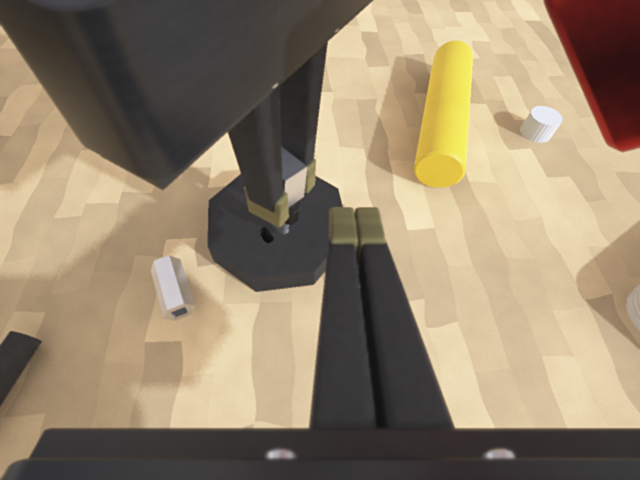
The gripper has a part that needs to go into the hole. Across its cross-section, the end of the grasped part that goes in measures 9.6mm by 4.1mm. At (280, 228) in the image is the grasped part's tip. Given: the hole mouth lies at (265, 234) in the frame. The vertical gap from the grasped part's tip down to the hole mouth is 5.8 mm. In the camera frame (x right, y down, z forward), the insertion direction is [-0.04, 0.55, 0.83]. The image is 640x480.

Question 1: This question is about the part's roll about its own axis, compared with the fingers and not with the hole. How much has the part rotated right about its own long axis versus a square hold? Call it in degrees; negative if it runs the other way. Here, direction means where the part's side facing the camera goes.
-13.1
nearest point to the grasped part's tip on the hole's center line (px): (264, 228)
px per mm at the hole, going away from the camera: 1.5
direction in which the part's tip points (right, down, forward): [-0.11, 0.56, 0.82]
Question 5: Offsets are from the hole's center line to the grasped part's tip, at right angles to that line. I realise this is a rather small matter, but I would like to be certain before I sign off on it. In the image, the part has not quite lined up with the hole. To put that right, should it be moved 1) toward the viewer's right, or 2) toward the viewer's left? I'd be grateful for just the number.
2
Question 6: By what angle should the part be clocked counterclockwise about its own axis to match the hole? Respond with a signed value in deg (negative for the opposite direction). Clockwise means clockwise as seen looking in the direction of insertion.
-15.5
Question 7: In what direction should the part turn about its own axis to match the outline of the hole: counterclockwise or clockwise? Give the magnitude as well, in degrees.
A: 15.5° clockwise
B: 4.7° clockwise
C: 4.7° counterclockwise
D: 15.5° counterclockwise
A
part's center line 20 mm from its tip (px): (281, 203)
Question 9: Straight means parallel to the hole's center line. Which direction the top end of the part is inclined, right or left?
It is inclined to the right.
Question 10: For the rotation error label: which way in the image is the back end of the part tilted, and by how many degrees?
Right, 4.6°
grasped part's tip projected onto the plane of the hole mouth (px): (280, 234)
